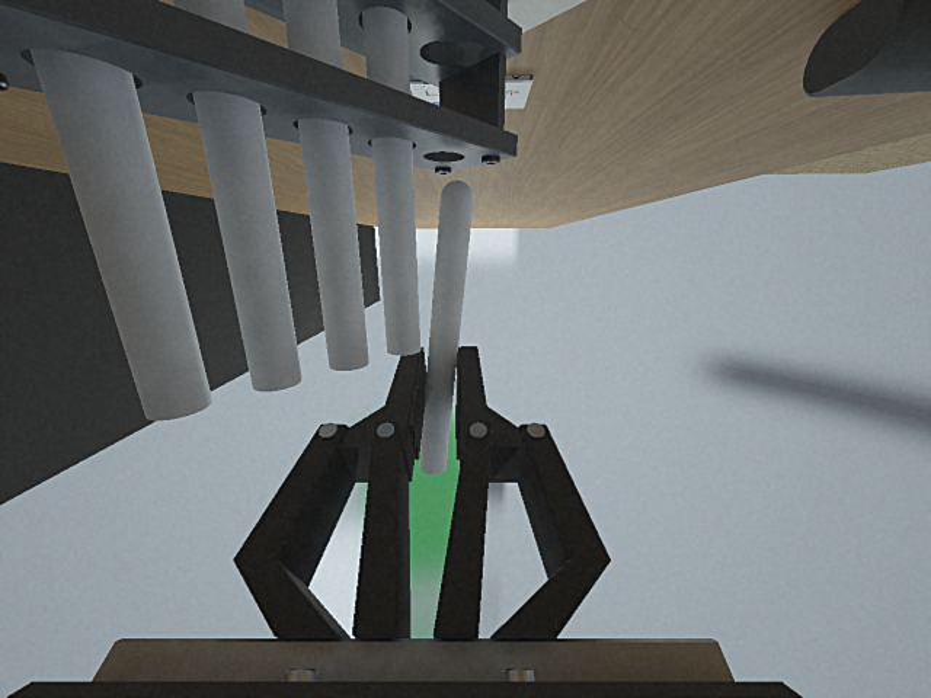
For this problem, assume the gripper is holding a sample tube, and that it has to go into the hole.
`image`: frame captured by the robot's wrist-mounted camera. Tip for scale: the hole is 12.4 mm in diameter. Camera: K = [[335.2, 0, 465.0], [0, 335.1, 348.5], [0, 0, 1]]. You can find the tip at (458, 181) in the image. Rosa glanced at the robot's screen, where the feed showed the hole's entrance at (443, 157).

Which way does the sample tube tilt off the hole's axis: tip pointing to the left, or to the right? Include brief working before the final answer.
Tip at (458, 181)
50 mm back along its center line: (444, 339)
If it were straight, that would be at (459, 339)
The difference has a component of 15.2 px to the left
At about 2.89 px/mm, that's 15.2 / 2.89 = 5.3 mm
Its back end leans asin(5.3 / 50) = 6° that way, so its tip points to the right
Answer: Right
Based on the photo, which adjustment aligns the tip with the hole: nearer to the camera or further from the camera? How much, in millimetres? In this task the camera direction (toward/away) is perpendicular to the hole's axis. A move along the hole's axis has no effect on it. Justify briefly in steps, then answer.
Tip at (458, 181), hole at (443, 157)
Gap along the axis ≈ 6.4 mm
Pushed straight in, it lands at (458, 157)
Its miss has a component of 0.2 px further from the camera
Scale that way ≈ 0.84 px/mm
Offset = 0.2 / 0.84 = 0.2 mm
Answer: Nearer, 0.2 mm
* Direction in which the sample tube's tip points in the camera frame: [0.11, -0.95, -0.29]
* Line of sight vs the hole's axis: 77°
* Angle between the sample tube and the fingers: 65°
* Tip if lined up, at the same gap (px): (444, 180)
